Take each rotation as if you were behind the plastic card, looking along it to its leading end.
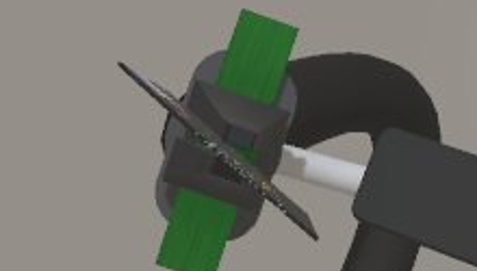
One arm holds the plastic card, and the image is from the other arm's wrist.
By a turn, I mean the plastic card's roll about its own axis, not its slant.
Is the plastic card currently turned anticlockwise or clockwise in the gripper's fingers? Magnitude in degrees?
22° anticlockwise

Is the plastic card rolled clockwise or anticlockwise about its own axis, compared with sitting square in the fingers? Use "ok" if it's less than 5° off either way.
Anticlockwise
